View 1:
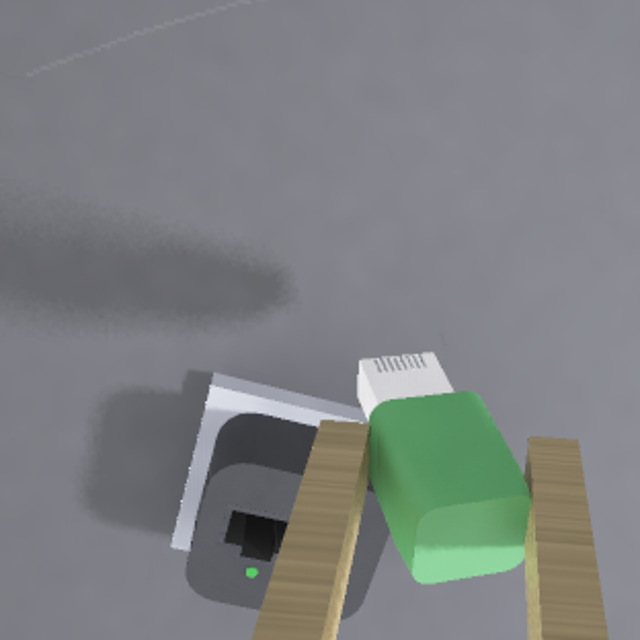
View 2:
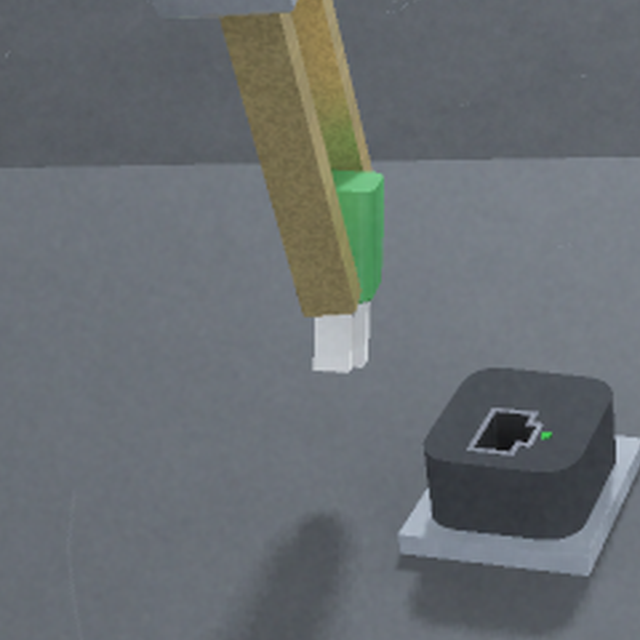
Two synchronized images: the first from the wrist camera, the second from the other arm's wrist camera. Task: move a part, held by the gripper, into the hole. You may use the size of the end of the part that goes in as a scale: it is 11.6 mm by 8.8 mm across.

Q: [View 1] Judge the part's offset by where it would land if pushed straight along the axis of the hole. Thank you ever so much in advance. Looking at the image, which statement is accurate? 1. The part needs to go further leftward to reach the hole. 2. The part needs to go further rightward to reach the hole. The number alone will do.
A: 1
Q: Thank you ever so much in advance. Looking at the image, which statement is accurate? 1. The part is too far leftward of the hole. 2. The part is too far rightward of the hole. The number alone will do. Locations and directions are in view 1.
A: 2
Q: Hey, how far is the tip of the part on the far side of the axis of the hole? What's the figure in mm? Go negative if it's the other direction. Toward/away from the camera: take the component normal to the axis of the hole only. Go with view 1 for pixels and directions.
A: -34
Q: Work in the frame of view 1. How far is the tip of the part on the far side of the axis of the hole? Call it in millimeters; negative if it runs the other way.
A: -34
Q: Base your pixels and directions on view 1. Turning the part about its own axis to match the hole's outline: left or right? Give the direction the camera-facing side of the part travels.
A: right
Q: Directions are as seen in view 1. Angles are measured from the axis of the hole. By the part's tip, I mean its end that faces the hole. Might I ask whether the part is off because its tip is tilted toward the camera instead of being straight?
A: Yes
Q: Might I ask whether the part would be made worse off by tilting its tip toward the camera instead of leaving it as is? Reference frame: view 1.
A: Yes
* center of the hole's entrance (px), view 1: [263, 533]
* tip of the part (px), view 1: [394, 373]
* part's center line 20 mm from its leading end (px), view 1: [433, 455]
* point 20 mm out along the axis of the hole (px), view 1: [254, 613]
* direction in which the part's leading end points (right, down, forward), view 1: [-0.30, -0.61, 0.73]
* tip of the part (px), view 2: [336, 362]
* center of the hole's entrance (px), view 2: [502, 431]
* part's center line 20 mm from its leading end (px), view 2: [340, 265]
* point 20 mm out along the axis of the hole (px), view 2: [494, 343]
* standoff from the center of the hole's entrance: 3 mm
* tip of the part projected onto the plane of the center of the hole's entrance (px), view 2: [338, 376]
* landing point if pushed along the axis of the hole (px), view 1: [393, 362]
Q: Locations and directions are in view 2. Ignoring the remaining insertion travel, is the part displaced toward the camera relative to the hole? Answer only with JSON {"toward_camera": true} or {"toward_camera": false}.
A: {"toward_camera": false}
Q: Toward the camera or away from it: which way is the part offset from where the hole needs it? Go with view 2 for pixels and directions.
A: Away
